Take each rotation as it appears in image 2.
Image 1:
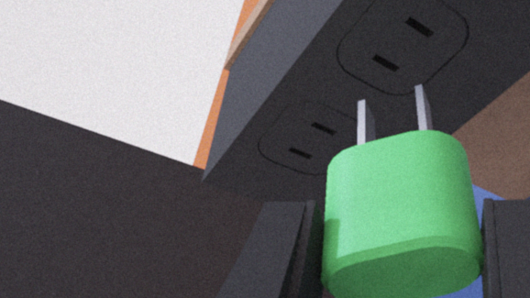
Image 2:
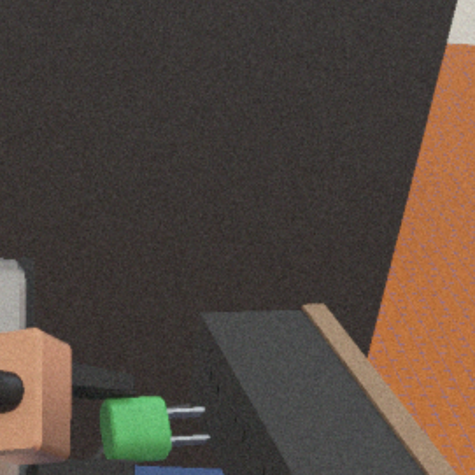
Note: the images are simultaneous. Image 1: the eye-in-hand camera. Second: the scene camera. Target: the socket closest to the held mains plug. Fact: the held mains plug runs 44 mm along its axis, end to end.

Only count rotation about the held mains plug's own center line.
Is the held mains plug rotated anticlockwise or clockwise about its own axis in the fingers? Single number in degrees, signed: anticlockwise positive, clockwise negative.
+14
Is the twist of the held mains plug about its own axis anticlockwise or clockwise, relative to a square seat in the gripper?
Anticlockwise
